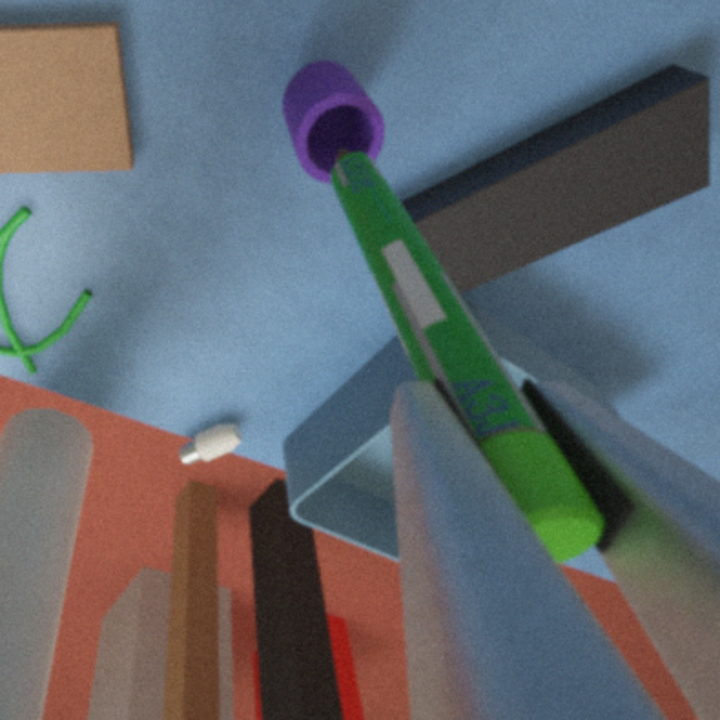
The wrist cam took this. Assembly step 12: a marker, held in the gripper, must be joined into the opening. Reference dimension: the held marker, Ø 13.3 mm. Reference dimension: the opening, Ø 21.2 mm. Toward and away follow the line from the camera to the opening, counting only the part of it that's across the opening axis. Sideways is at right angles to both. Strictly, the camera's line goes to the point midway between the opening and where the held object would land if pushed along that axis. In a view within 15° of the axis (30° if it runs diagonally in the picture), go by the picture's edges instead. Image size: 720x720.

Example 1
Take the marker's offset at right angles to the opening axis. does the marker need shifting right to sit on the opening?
yes
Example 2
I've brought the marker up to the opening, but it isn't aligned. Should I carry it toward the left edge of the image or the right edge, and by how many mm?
The right edge, 1.3 mm
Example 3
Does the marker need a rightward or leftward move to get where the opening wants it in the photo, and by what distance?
Rightward, 1.3 mm
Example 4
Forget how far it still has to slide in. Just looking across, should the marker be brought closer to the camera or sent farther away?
closer
